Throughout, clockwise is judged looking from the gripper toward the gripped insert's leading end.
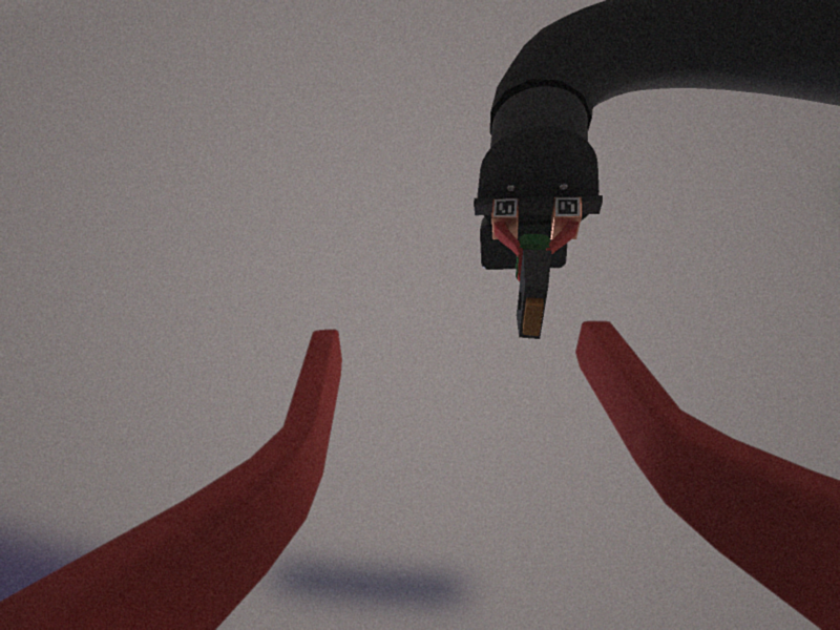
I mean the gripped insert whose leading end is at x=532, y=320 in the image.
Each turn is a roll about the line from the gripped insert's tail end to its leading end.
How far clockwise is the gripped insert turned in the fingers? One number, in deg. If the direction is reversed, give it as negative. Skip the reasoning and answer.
-3
